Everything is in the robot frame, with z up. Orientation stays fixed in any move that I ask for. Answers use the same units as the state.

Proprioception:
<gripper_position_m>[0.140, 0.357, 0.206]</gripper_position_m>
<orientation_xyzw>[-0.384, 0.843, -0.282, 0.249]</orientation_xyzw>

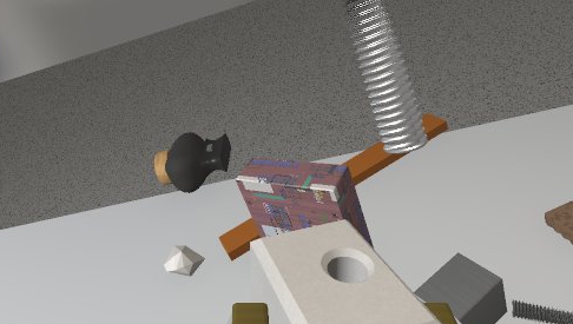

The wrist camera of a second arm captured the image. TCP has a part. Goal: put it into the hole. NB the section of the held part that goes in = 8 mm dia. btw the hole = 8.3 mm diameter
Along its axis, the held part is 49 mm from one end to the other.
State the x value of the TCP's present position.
0.140 m
